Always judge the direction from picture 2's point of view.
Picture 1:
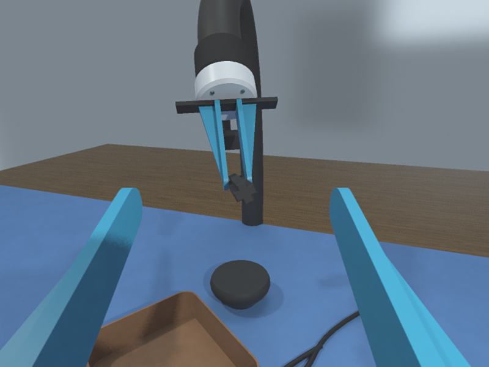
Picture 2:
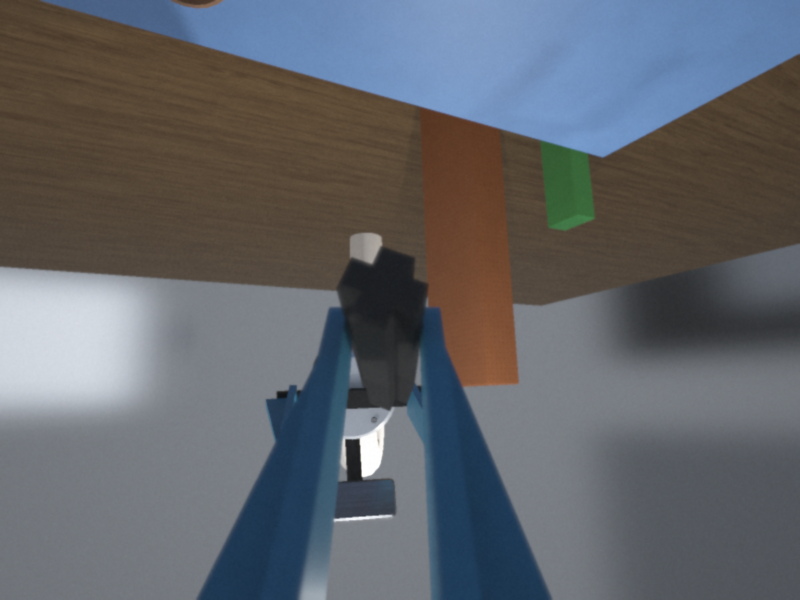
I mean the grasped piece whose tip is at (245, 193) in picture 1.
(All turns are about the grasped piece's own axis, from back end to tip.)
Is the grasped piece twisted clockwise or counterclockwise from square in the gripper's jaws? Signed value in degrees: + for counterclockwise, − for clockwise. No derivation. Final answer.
-21
